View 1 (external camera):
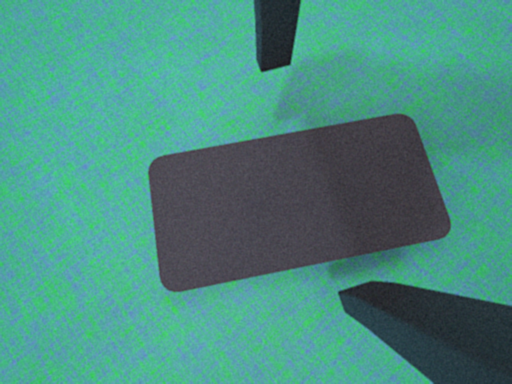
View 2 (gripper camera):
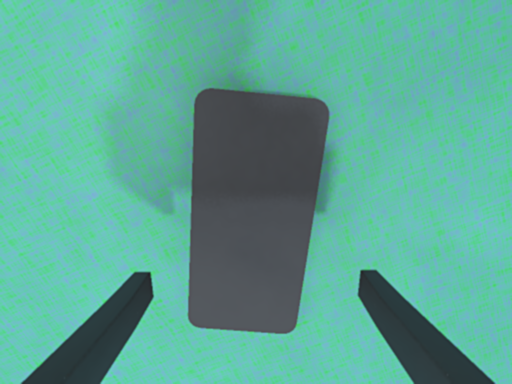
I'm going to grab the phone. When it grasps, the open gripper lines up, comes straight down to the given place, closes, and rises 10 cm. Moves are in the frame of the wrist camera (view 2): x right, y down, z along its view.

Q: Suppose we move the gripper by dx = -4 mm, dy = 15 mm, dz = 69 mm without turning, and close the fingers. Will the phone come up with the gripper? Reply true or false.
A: true
